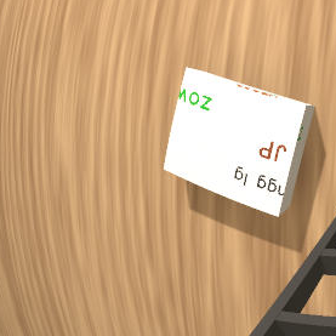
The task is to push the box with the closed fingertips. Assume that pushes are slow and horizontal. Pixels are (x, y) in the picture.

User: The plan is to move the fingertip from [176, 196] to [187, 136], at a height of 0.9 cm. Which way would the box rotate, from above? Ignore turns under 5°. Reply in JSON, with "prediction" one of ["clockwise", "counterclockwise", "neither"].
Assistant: {"prediction": "clockwise"}
